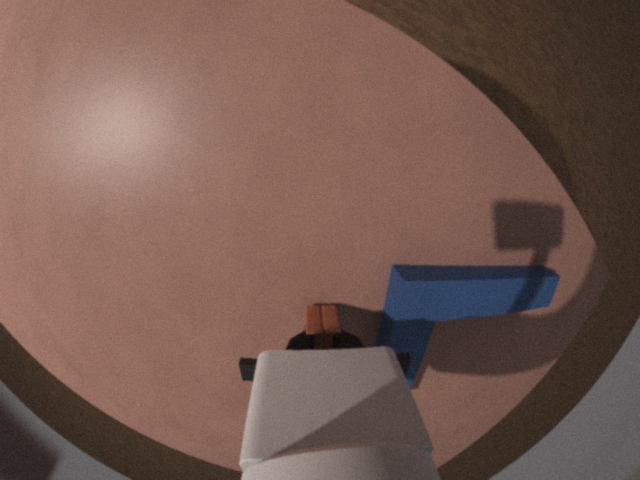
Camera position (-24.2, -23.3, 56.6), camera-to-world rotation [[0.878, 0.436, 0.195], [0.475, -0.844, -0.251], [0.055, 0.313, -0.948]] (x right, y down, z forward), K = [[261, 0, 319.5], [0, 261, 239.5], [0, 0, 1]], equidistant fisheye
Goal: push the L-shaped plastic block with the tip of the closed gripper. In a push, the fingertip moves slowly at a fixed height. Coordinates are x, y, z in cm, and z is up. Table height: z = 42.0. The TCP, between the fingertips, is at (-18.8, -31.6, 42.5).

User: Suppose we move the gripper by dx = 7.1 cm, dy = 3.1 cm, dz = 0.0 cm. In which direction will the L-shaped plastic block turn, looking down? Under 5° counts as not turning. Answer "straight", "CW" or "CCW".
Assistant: straight
